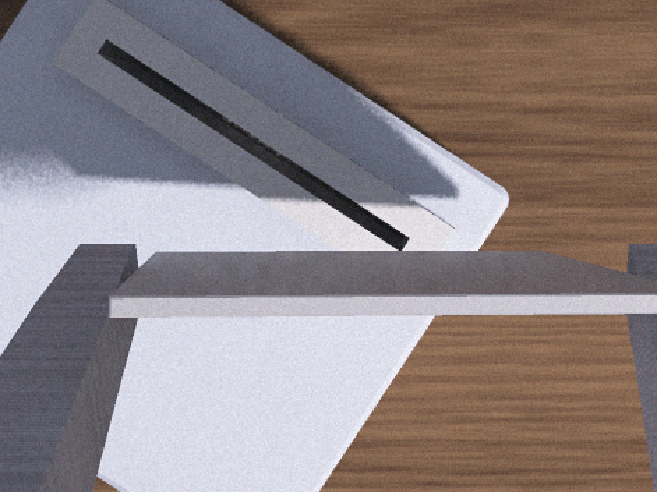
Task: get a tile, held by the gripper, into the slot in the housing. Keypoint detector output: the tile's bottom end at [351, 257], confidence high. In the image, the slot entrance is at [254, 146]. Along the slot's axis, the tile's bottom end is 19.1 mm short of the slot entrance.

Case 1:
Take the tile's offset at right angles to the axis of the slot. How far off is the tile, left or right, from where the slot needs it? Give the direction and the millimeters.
16.4 mm right
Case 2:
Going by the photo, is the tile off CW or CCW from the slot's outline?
It's off 33° CCW.
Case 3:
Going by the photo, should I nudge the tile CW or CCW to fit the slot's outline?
Nudge it 33° CW.
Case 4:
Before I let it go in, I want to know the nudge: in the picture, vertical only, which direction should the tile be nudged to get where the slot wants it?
Up
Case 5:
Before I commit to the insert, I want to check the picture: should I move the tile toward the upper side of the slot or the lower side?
Move it toward the upper side in the picture.
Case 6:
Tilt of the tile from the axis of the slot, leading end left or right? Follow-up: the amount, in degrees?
6 deg left
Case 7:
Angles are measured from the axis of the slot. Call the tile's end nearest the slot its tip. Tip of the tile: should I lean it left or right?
Right.
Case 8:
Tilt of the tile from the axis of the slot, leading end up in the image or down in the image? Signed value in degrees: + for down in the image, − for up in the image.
+1
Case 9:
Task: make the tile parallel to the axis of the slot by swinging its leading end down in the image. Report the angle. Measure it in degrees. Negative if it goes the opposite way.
-1
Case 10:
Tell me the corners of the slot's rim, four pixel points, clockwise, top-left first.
[106, 39], [410, 238], [400, 252], [97, 53]
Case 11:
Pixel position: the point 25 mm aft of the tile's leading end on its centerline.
[365, 267]
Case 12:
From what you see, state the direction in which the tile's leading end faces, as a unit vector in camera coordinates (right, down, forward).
[-0.13, -0.02, 0.99]
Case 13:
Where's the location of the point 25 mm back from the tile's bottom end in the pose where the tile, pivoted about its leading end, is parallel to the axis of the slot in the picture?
[344, 271]
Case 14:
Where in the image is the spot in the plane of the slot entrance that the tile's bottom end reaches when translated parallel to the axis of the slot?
[356, 248]
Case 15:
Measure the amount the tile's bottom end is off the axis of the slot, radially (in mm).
23.3
